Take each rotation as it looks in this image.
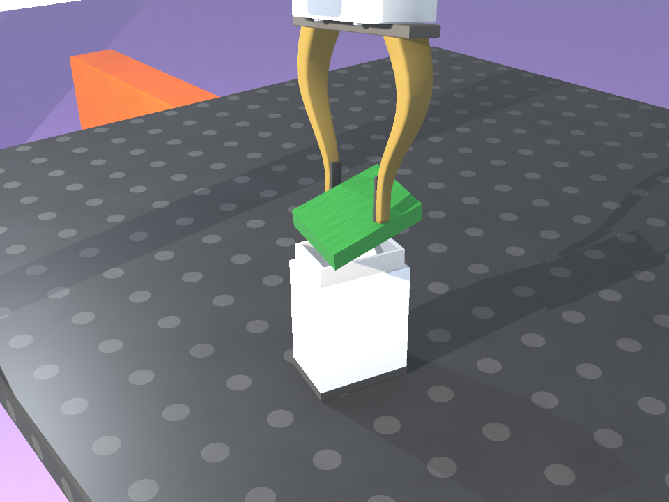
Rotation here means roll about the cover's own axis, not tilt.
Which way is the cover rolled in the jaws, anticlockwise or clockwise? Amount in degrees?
Clockwise, 7 degrees
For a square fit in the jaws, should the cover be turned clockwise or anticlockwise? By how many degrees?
Anticlockwise, 7 degrees
